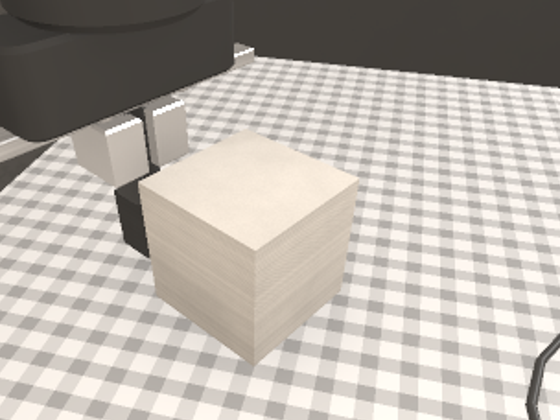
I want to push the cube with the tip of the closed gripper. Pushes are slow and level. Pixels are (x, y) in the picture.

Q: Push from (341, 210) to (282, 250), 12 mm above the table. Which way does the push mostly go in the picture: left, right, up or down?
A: left

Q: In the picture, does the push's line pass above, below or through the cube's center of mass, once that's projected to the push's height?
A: Through it

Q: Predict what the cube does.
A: It slides along with almost no turn.
